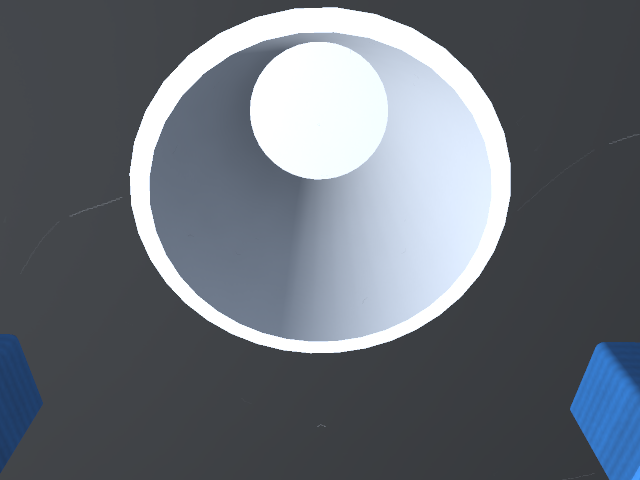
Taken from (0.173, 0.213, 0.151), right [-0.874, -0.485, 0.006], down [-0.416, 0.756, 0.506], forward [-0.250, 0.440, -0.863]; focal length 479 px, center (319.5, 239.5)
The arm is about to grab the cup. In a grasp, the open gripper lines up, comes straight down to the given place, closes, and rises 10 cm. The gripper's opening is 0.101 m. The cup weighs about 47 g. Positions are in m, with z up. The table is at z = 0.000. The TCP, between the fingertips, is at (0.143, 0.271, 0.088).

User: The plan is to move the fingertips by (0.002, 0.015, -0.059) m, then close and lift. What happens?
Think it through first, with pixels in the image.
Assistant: Open fingertips: (115, 255) and (450, 260)
Their height above the table: 0.029 m
Way in: clear.
The fingers overlap it by 0.041 m from their tips.
They only catch its edge, so the first finger pushes it aside.
Answer: A finger catches its edge, and pushes it aside.

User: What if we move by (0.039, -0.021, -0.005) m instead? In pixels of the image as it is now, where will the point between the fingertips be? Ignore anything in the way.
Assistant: (155, 175)

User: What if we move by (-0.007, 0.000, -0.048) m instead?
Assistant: (335, 253)

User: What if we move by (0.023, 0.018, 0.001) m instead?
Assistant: (153, 397)
